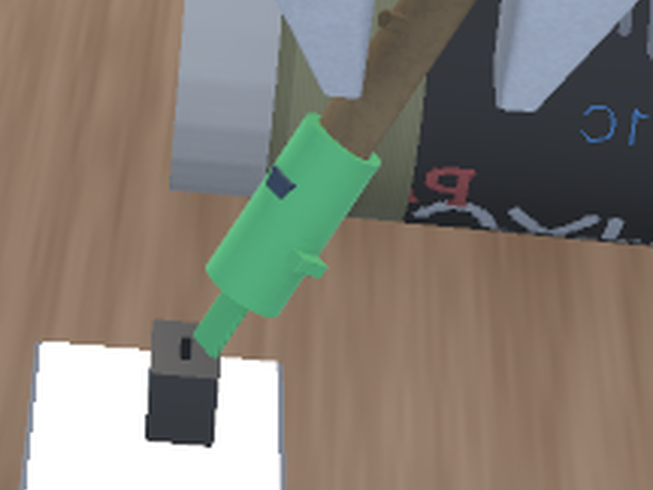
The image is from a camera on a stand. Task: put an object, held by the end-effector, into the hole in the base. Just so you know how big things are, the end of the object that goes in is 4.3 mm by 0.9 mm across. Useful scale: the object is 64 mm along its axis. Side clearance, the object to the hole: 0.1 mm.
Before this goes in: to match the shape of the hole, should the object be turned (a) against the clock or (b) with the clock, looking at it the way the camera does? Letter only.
b
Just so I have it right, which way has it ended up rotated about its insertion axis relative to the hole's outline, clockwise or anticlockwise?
Anticlockwise
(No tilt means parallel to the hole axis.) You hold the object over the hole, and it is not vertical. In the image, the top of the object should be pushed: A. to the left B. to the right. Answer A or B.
A
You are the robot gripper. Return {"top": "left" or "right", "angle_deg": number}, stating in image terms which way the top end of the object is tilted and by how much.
{"top": "right", "angle_deg": 27}
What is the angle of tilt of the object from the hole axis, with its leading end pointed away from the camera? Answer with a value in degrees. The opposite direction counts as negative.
-11
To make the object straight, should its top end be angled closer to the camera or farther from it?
It should be angled closer to the camera.
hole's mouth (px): (185, 348)
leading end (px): (204, 346)
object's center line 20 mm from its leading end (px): (306, 194)
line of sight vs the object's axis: 72 degrees
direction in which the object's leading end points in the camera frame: [-0.51, 0.83, 0.24]
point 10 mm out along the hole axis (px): (193, 267)
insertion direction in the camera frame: [-0.04, 0.92, 0.40]
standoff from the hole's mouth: 0.5 mm
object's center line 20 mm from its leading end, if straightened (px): (219, 181)
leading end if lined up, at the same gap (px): (186, 344)
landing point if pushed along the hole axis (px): (203, 350)
